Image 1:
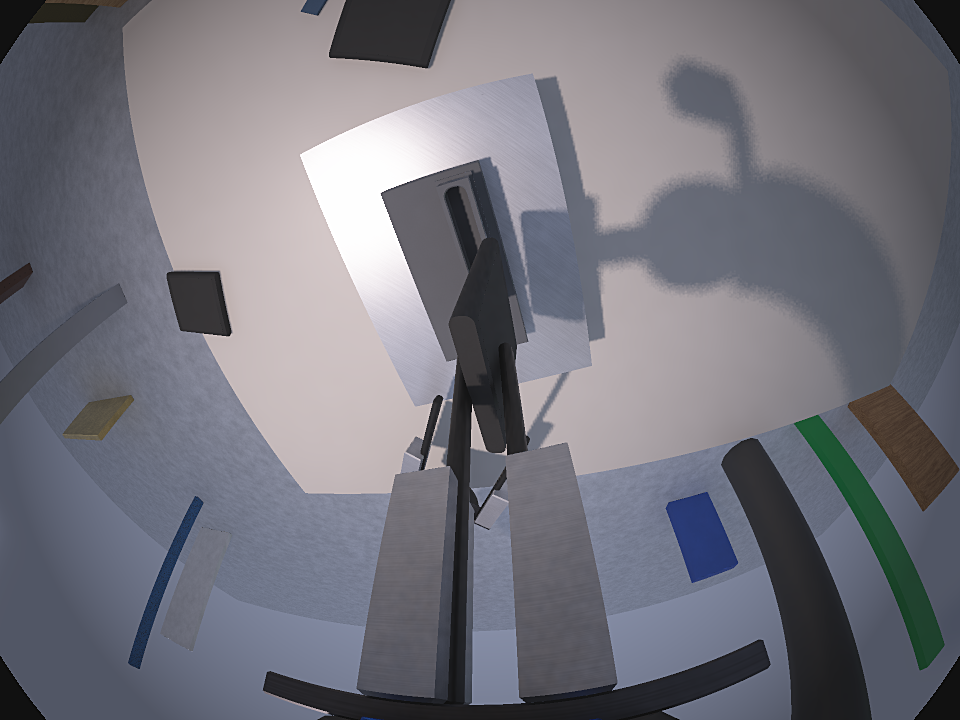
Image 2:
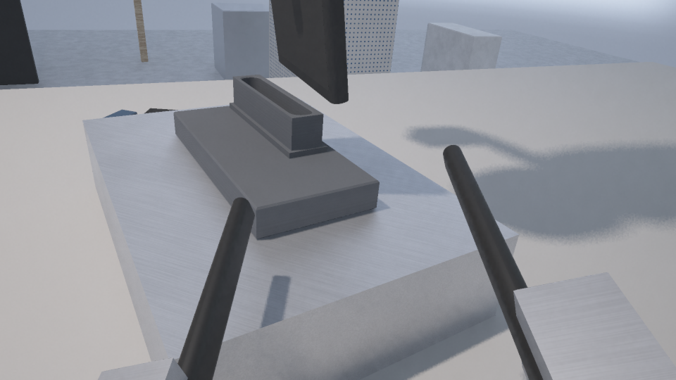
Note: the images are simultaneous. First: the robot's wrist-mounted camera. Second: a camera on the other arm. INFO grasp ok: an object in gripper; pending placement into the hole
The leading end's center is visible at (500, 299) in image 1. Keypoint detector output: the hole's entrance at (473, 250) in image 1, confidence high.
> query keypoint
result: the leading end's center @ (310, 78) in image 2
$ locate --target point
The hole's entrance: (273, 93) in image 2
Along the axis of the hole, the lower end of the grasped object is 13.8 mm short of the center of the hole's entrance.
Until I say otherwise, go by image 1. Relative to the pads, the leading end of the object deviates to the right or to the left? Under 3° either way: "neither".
Right
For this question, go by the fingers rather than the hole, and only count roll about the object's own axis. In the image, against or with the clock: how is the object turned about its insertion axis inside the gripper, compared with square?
with the clock
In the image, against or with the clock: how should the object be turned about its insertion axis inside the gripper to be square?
against the clock
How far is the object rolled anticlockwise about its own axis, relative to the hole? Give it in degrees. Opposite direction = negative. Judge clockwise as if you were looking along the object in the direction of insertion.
-5
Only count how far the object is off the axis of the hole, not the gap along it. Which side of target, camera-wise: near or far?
Far.
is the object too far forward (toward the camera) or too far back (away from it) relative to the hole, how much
too far back, 23 mm
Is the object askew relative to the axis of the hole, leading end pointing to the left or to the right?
Right
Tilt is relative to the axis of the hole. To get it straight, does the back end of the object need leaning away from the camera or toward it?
Toward the camera
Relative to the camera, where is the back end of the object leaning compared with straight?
Away from the camera
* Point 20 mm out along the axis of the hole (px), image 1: (473, 262)
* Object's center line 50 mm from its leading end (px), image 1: (488, 359)
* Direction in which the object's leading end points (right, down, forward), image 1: [0.14, -0.63, 0.77]
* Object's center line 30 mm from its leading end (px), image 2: (304, 13)
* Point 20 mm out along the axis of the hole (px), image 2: (273, 54)
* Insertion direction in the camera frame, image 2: [-0.07, 0.88, 0.46]
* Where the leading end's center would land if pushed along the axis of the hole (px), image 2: (309, 106)
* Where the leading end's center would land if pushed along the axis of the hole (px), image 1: (499, 288)
